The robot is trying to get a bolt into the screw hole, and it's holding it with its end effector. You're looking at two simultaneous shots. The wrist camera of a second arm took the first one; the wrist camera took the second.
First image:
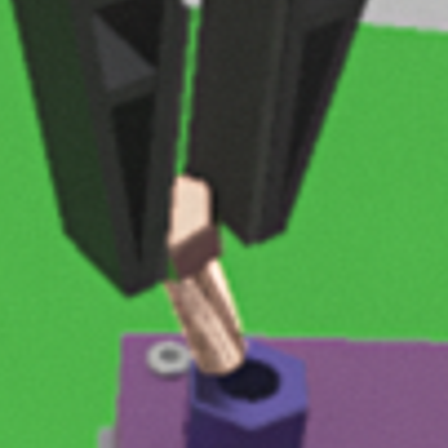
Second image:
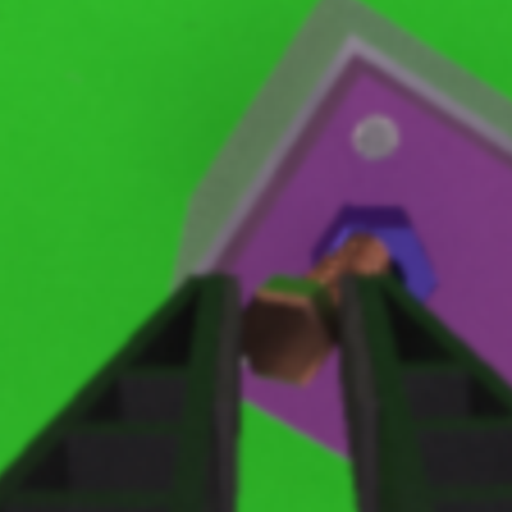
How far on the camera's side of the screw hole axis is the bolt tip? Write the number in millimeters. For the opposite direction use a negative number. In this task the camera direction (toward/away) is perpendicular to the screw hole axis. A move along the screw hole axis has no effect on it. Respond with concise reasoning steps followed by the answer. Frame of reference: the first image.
The first image: leading end at (220, 352), screw hole at (249, 380)
The second image: leading end at (364, 256), screw hole at (376, 281)
Let g be the gap along the axis, d the offset away from the first image's camera, and s the offset to the right in the first image
s ≈ -3.5 mm
In the first image it looks 2.6 mm out along the axis: 0.72 g + 0.69 d + 0.01 s = 2.6
In the second image it looks -3.1 mm out along the axis: 0.31 g - 0.57 d + 0.76 s = -3.1
Solving: g = 1.9 mm, d = 1.8 mm
=> -1.8
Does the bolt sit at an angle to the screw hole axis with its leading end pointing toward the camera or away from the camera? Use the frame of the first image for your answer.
away
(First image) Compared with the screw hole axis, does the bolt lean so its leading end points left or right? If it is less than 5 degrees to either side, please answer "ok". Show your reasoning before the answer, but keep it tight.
Leading end at (220, 352)
20 mm back along its center line: (181, 250)
If it were straight, that would be at (236, 213)
The difference has a component of 49.8 px left
At about 9.68 px/mm, that's 49.8 / 9.68 = 5.1 mm
Its back end leans asin(5.1 / 20) = 15° that way, so its leading end points right
=> right
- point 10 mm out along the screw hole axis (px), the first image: (258, 313)
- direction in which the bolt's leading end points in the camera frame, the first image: [0.33, 0.48, 0.81]
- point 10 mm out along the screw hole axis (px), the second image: (382, 309)
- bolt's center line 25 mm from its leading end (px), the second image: (286, 332)
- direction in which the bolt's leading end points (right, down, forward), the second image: [0.29, -0.23, 0.93]
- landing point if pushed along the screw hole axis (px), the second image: (363, 251)
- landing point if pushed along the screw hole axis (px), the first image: (218, 365)
